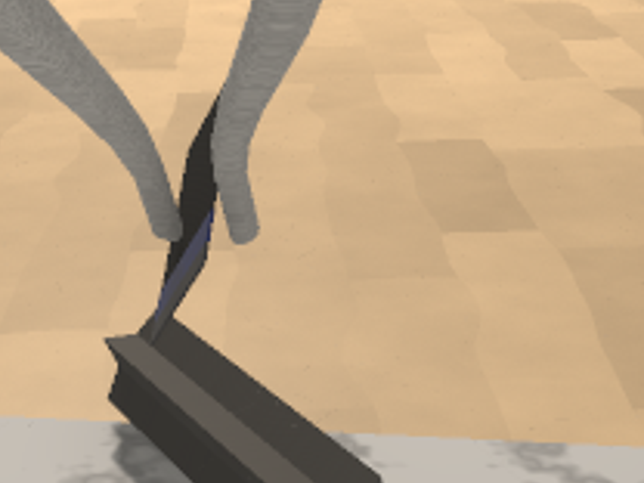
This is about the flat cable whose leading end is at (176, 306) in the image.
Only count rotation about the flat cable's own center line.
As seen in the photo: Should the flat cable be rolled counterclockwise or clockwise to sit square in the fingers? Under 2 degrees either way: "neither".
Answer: Counterclockwise
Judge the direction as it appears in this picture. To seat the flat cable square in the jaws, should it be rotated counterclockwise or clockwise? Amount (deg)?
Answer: Counterclockwise, 27 degrees
